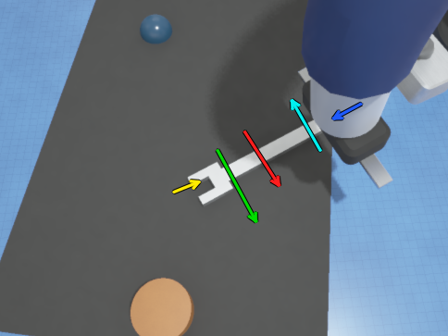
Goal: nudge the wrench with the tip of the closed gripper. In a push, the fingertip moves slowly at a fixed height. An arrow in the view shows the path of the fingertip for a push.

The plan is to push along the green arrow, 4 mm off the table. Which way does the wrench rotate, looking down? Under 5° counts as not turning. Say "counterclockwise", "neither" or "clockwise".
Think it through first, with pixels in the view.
The push goes from (217, 150) to (255, 221).
In the view, it goes mostly down.
The center of mass is at (263, 155).
The push's line passes left of the center of mass.
Pushing down, left of the center of mass, turns it counterclockwise.
Answer: counterclockwise
